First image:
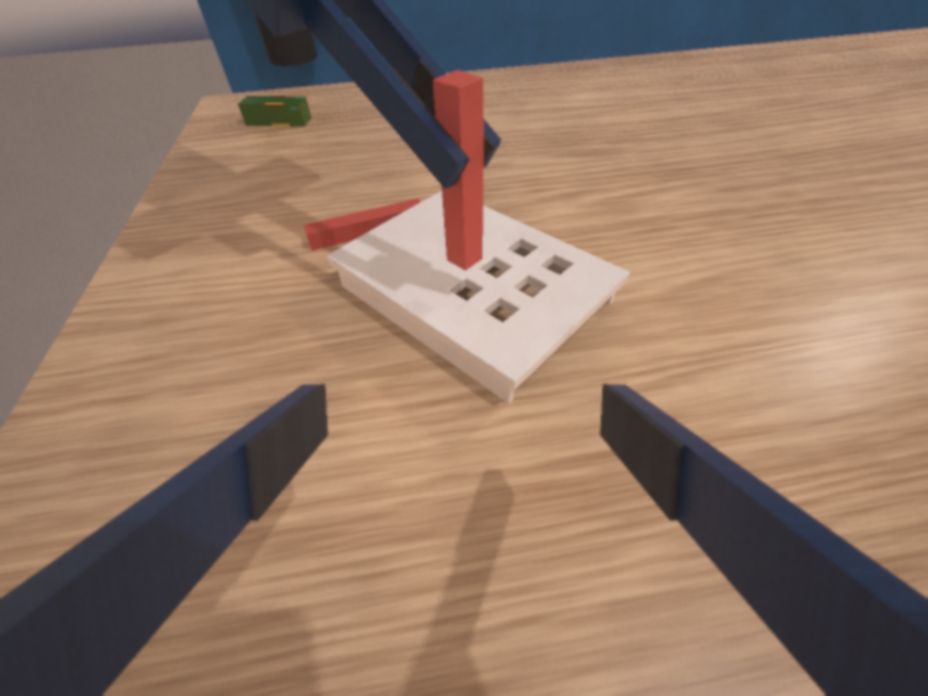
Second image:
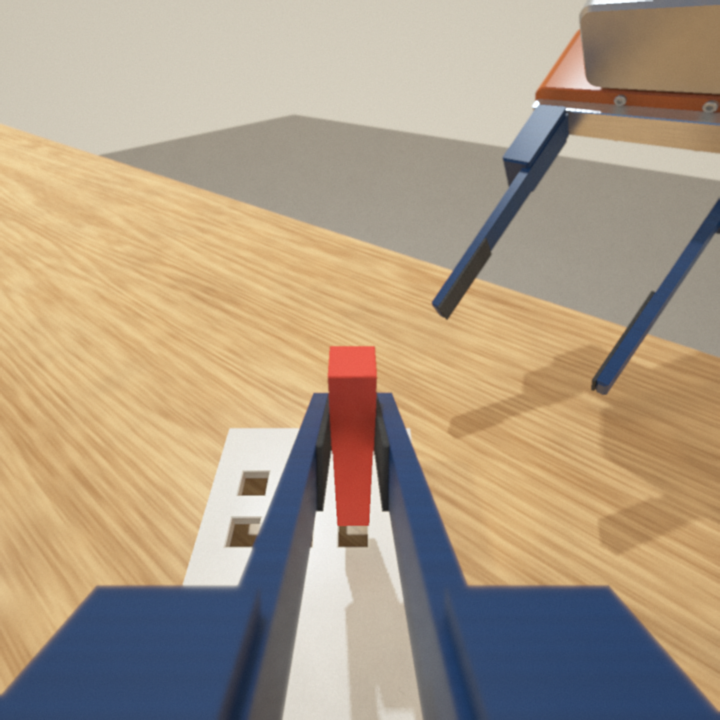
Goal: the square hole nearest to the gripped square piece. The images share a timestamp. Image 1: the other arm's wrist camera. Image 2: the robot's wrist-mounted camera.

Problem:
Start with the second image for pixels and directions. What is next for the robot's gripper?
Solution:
It's lined up and straight, so push it straight in.
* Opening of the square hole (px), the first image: (466, 288)
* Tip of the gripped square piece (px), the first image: (464, 260)
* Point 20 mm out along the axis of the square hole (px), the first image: (464, 253)
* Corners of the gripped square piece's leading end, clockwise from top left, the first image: (446, 261), (464, 249), (483, 259), (465, 271)
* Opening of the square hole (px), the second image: (353, 531)
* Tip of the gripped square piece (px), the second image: (353, 510)
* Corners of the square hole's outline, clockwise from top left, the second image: (338, 517), (367, 517), (368, 546), (337, 546)
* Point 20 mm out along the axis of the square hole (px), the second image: (353, 505)
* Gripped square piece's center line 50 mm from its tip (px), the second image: (352, 421)
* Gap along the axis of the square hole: 16.5 mm
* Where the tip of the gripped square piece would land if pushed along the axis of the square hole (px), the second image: (353, 531)
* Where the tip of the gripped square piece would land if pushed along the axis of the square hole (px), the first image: (466, 288)
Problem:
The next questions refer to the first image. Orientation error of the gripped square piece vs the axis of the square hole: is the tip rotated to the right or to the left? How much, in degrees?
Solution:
0°
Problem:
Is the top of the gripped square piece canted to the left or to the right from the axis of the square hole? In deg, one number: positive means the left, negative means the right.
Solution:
0
